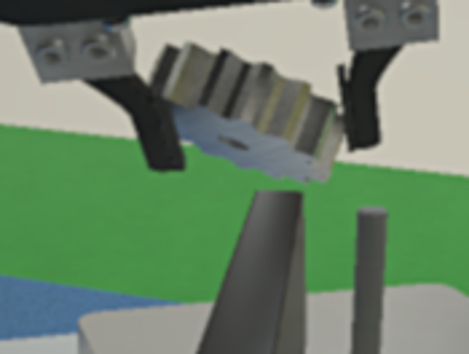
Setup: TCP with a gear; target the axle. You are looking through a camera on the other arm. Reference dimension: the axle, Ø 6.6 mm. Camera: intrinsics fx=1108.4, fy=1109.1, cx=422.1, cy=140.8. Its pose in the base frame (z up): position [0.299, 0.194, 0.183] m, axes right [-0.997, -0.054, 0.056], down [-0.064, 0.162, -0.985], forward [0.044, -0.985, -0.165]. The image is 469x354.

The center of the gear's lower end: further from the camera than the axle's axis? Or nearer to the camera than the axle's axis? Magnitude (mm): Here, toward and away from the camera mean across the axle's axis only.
Unclear from this view: probably between 5 mm nearer and 5 mm further. I'd look again from closer, or from another side.
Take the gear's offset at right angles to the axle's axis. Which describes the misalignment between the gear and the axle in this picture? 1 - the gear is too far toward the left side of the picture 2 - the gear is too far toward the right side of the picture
1
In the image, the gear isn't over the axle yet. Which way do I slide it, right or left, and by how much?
Right, 29 mm
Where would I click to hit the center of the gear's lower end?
(233, 143)
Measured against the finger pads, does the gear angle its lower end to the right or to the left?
Left
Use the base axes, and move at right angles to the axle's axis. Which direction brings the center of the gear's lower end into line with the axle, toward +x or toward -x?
-x
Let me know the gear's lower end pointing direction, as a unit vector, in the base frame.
[0.25, 0.44, -0.86]
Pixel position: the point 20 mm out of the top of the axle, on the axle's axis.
(377, 115)
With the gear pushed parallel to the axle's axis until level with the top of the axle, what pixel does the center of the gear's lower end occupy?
(231, 206)
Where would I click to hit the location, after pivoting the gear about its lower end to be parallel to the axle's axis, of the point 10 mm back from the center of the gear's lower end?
(234, 94)
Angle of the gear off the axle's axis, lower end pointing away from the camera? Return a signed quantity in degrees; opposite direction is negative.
-25
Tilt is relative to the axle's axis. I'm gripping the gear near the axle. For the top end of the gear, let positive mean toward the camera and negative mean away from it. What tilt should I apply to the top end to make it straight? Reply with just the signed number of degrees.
25
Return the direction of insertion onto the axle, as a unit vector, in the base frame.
[0.00, 0.00, -1.00]
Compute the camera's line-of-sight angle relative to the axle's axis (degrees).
77°
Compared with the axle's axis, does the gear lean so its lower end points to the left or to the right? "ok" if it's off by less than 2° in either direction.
Left
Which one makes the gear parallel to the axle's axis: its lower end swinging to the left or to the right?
Right
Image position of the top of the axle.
(372, 209)
